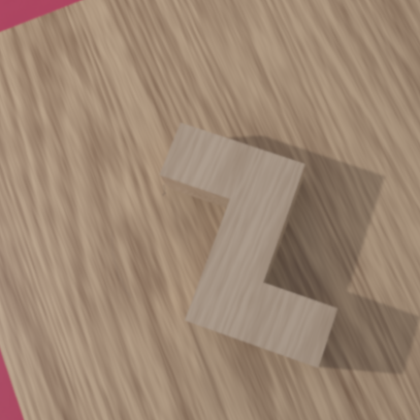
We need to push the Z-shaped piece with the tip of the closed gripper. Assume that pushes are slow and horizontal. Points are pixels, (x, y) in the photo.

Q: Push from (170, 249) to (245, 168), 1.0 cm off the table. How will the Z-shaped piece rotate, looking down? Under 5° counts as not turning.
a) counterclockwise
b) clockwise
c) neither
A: b
